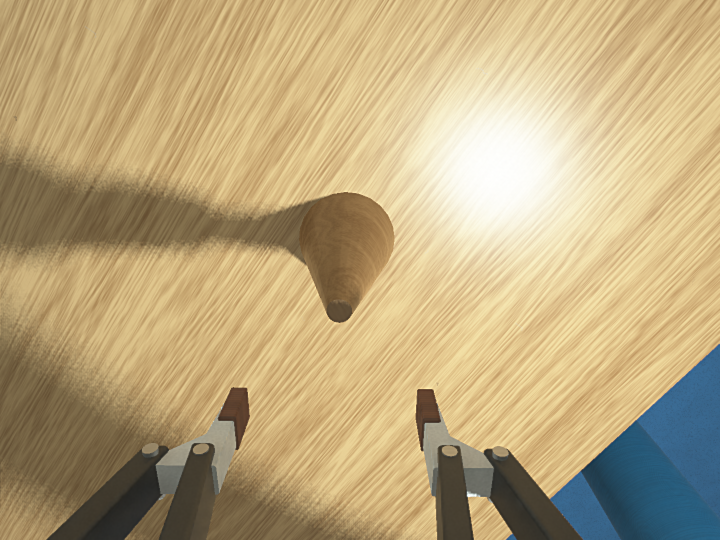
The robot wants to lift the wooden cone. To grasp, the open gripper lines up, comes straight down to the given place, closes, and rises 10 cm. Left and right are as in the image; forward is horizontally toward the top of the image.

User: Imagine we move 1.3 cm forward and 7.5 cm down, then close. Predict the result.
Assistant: It's held firmly, and lifts cleanly.
